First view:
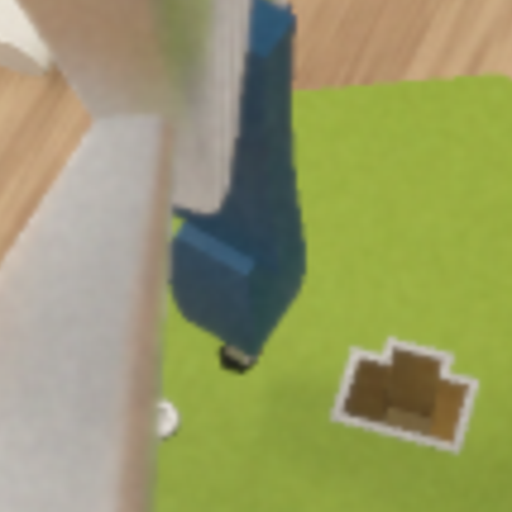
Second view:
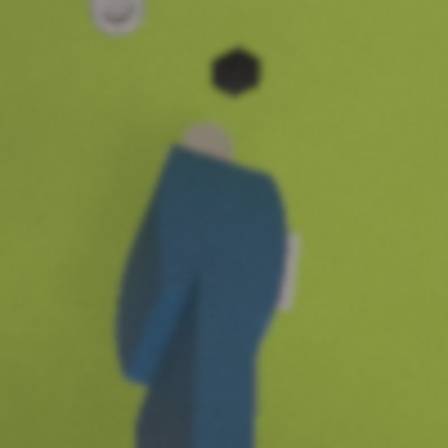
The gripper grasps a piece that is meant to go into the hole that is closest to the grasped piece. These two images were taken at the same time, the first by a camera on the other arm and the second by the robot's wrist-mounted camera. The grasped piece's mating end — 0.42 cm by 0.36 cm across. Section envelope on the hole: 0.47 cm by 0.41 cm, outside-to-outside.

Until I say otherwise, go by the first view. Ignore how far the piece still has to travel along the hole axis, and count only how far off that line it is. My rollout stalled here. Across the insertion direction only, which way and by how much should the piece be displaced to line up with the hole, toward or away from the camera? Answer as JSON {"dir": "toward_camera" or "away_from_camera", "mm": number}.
{"dir": "away_from_camera", "mm": 3}
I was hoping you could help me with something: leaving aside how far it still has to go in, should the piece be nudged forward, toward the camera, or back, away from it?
back
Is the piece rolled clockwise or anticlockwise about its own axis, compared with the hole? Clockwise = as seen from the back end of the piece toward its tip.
clockwise
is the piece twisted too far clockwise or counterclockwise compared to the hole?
clockwise
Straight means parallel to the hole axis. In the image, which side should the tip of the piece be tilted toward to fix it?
Left
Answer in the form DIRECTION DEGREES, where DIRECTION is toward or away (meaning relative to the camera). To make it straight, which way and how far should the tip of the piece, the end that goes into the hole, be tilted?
toward 5
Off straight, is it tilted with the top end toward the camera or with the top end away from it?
Top toward
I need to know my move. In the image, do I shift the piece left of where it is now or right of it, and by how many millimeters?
Left of it, 1 mm
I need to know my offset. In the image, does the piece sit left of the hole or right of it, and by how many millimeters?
Right of it, 1 mm
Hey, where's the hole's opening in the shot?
(237, 355)
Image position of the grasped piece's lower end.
(246, 348)
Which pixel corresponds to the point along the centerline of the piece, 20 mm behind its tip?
(237, 270)
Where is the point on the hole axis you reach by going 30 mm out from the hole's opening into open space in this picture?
(233, 214)
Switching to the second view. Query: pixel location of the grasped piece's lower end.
(206, 139)
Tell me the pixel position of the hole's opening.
(236, 72)
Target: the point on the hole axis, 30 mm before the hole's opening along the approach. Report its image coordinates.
(274, 261)
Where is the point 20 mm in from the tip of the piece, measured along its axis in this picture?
(200, 269)
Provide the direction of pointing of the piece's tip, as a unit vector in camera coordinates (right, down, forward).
[0.11, -0.59, 0.80]
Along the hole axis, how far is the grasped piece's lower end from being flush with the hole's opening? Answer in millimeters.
8 mm
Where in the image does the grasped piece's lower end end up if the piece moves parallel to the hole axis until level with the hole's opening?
(198, 93)
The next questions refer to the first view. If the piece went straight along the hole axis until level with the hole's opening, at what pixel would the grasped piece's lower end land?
(247, 383)
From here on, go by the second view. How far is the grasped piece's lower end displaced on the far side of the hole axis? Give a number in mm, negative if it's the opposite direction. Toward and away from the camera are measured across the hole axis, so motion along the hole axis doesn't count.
1
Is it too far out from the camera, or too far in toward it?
Too far out from the camera, 1 mm.
